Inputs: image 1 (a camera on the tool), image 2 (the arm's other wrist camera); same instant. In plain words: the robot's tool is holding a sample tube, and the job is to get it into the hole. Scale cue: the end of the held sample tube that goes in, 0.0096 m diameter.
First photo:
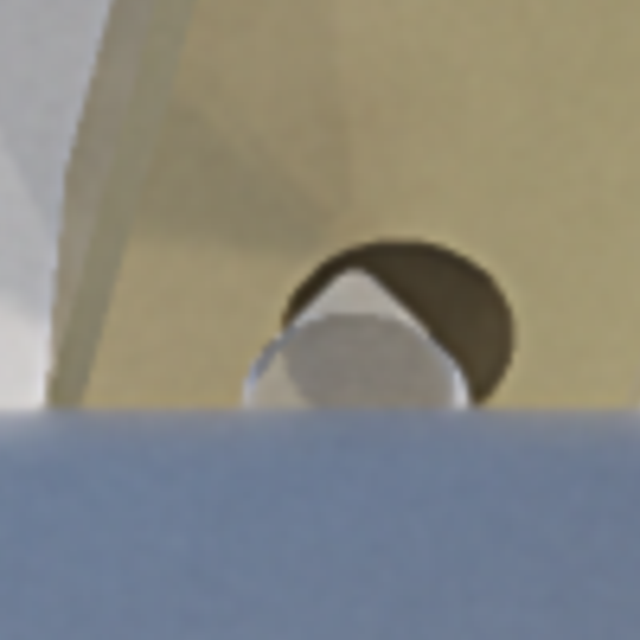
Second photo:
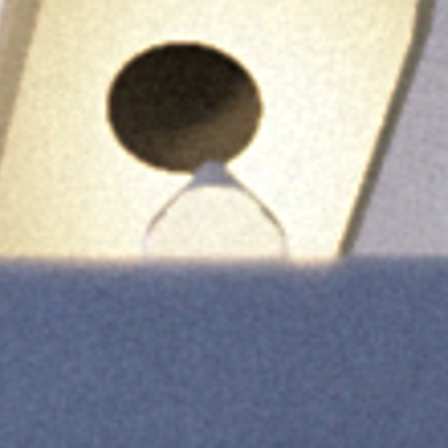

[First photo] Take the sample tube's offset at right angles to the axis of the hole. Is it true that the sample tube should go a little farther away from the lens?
Yes
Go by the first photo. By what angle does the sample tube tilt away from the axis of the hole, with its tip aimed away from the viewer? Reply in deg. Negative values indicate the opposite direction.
0
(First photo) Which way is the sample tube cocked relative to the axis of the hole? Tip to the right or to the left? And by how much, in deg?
right, 1°
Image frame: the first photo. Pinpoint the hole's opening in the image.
x=397, y=338
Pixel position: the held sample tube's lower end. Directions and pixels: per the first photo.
x=355, y=294
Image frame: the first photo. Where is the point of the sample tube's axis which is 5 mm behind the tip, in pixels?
x=354, y=358
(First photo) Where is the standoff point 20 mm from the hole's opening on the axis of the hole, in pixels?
x=406, y=608
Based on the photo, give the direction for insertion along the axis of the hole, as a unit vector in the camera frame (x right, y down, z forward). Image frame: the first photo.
[0.00, -0.60, 0.80]
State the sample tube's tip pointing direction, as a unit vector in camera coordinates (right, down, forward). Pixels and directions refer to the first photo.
[0.01, -0.60, 0.80]
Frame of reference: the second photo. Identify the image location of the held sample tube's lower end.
x=214, y=176
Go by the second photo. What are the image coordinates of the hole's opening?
x=184, y=109
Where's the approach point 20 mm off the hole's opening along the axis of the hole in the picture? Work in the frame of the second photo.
x=178, y=281
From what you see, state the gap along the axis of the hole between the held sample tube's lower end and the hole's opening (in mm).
2.3 mm
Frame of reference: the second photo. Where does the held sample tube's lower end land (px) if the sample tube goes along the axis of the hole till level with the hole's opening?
x=214, y=157
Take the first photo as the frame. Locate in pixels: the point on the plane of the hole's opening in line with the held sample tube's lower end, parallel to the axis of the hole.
x=354, y=267
